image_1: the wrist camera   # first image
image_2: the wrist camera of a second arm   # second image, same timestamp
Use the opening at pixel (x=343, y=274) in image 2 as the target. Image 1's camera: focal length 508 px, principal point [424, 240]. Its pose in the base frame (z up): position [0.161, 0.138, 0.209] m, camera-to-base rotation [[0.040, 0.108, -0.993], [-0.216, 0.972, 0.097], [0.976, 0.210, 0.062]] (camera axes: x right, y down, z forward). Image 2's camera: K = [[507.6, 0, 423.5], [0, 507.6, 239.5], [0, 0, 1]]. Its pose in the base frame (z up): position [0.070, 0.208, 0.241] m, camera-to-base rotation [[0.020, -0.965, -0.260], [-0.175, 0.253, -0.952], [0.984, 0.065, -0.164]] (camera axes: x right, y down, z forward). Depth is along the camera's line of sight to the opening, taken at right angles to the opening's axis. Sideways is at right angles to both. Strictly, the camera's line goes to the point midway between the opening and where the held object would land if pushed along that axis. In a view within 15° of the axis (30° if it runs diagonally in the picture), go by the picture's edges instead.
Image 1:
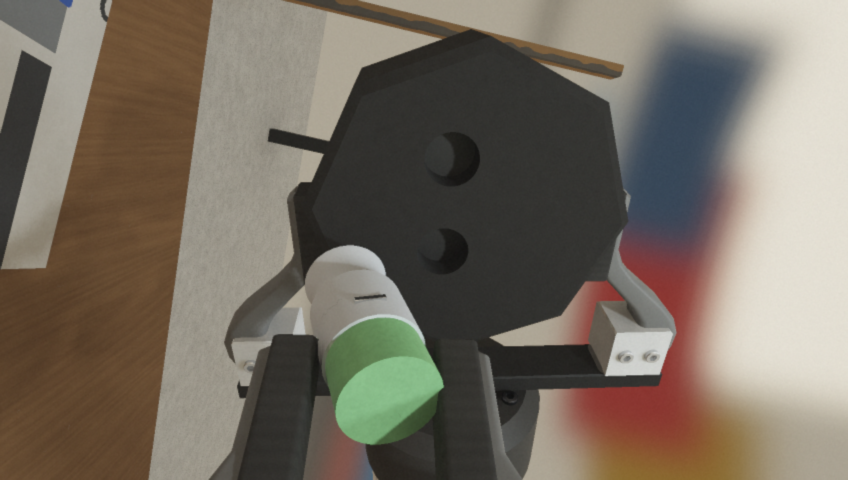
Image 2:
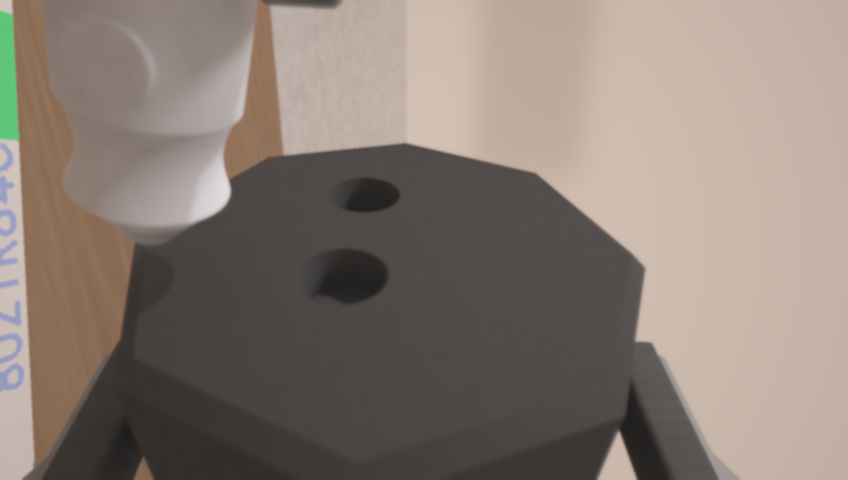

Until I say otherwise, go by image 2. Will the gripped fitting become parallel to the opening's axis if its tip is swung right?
Yes

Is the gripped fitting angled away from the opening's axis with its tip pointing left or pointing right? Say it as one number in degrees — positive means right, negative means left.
-14

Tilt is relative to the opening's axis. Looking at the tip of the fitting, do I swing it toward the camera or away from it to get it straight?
Toward

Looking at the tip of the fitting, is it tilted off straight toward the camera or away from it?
Away
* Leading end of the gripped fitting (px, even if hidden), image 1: [340, 266]
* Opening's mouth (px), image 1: [442, 251]
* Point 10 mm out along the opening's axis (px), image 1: [447, 273]
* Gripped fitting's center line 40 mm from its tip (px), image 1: [389, 396]
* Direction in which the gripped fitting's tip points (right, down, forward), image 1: [-0.32, -0.42, 0.85]
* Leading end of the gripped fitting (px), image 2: [150, 231]
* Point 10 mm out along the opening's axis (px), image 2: [339, 206]
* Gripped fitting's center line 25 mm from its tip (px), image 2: [156, 12]
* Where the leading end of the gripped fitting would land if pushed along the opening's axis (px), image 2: [162, 271]
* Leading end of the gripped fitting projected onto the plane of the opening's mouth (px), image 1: [342, 253]
